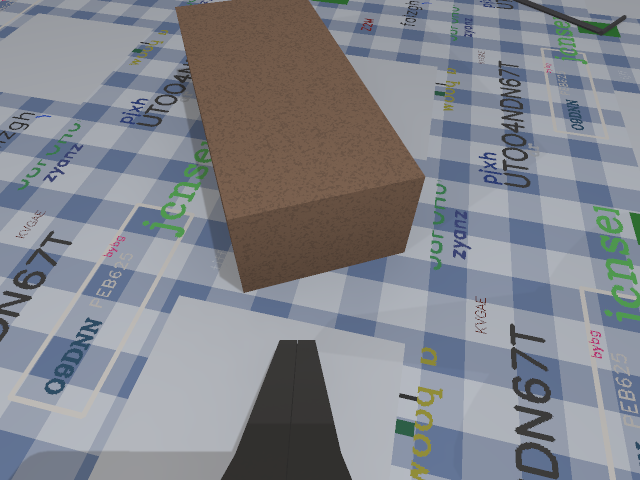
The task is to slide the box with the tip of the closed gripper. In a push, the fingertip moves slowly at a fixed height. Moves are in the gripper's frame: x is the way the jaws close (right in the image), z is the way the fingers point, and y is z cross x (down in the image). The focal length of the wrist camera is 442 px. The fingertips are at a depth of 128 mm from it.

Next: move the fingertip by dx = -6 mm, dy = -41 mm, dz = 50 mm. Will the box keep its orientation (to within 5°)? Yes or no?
Yes
